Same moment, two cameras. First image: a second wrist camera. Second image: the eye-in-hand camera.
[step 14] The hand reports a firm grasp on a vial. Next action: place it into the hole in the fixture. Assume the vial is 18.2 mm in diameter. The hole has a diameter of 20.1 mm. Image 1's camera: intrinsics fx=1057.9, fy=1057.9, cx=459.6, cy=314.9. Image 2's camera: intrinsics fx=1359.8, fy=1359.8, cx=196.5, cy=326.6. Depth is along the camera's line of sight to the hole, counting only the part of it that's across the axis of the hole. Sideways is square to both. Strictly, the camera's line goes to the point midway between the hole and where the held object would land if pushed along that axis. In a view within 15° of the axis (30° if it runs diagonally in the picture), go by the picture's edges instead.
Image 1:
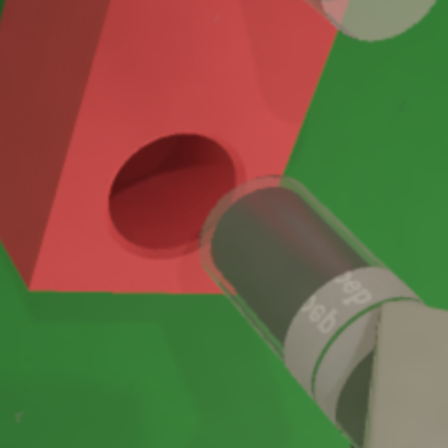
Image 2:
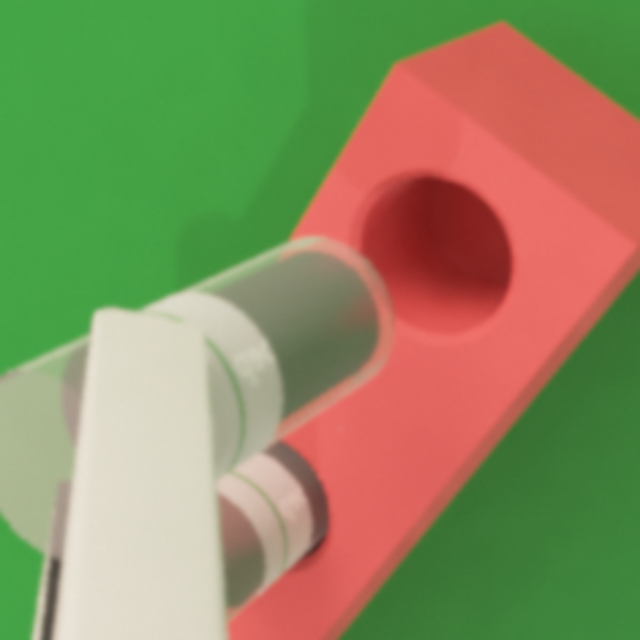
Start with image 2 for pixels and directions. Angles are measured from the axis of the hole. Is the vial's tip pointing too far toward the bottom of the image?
Yes
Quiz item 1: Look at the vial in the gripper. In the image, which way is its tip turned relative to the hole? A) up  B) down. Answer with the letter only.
B
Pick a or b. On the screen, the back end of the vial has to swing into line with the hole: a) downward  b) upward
a
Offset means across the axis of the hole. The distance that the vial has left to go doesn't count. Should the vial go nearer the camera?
Yes
